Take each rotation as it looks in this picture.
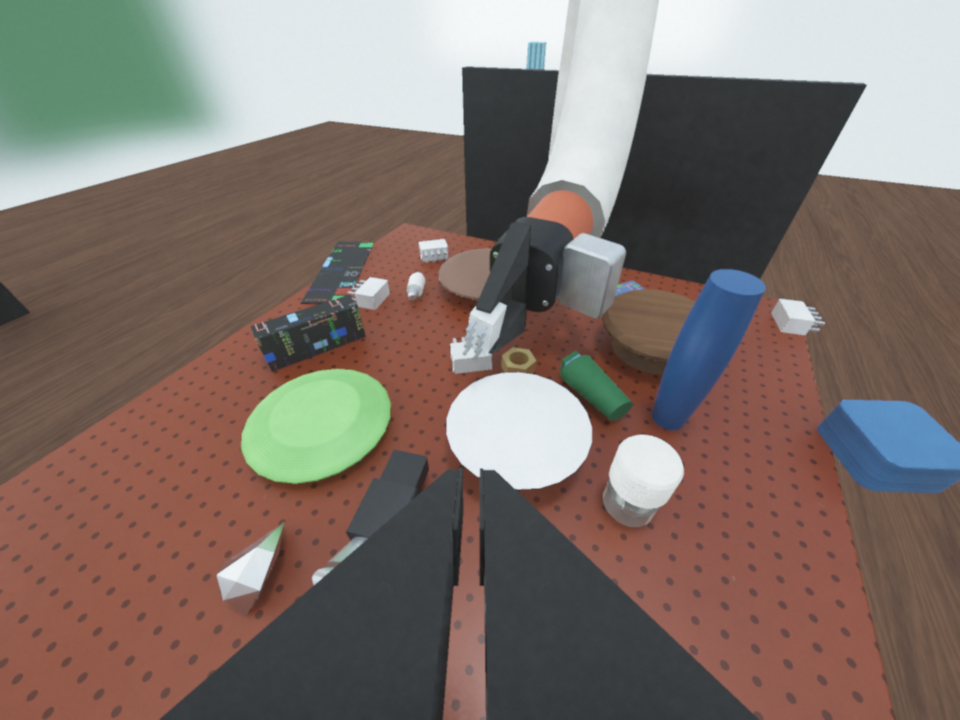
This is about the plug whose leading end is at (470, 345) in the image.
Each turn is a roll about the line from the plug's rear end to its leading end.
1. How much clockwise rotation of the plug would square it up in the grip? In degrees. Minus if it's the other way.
-12
